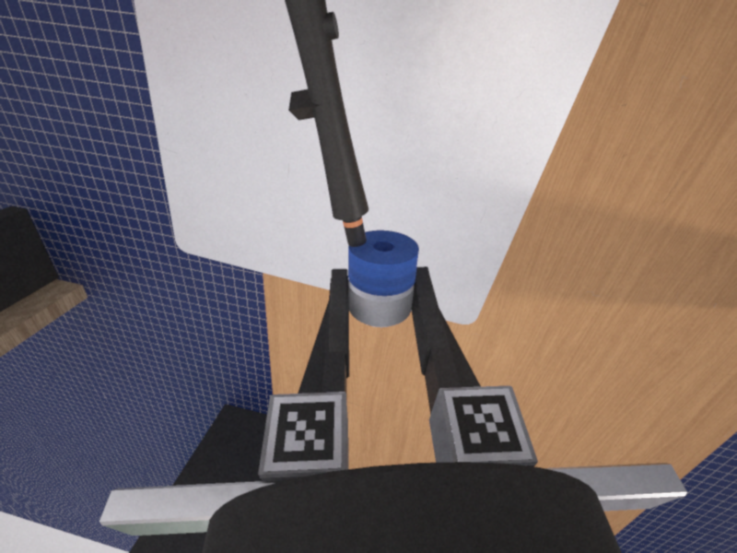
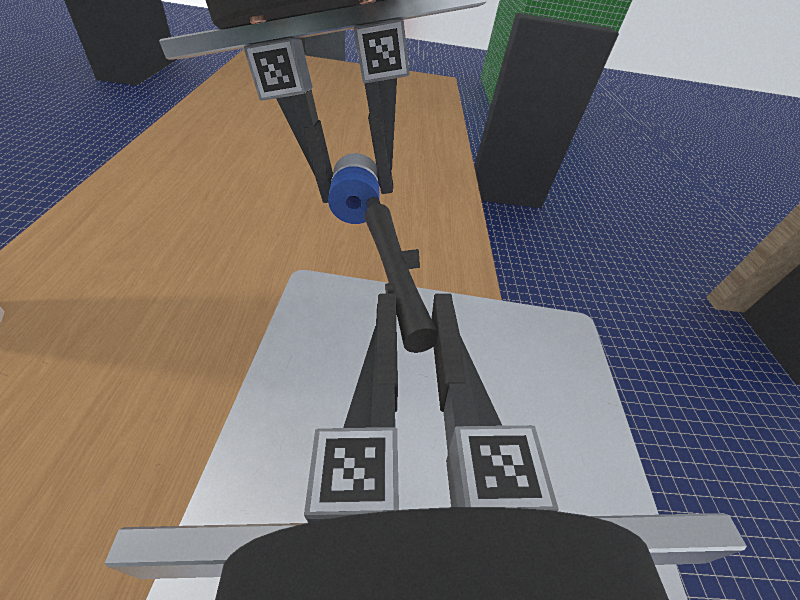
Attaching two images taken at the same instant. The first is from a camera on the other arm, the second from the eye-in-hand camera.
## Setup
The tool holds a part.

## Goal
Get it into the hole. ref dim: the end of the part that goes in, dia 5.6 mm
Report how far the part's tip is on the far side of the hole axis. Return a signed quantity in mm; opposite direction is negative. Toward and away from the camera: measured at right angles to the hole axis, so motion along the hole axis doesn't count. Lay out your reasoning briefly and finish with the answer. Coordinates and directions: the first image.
The first image: tip at (357, 242), hole at (383, 245)
The second image: tip at (372, 202), hole at (353, 202)
Let g be the gap along the axis, d the offset away from the first image's camera, and s the offset to the right in the first image
s ≈ -7.7 mm
In the first image it looks 0.5 mm out along the axis: 0.88 g + 0.48 d + 0.02 s = 0.5
In the second image it looks -1.1 mm out along the axis: 0.53 g + 0.82 d + 0.2 s = -1.1
Solving: g = 0.7 mm, d = 0.1 mm
Answer: 0.1

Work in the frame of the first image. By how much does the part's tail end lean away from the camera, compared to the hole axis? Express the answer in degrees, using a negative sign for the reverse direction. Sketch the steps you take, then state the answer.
If it were straight, the part would be seen about 62° from end-on
It's seen about 63° from end-on
Its tail end leans 63 - 62 = 1° away from the camera, so its tip points toward the camera
Answer: 1
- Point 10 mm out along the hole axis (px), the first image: (385, 213)
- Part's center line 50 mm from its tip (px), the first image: (313, 35)
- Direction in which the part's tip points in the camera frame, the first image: [0.17, 0.82, 0.54]
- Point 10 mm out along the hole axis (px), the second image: (352, 217)
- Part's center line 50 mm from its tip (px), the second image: (402, 286)
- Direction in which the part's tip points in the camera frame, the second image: [-0.23, -0.69, 0.68]
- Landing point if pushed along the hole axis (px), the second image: (372, 201)
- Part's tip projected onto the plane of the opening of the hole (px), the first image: (357, 244)
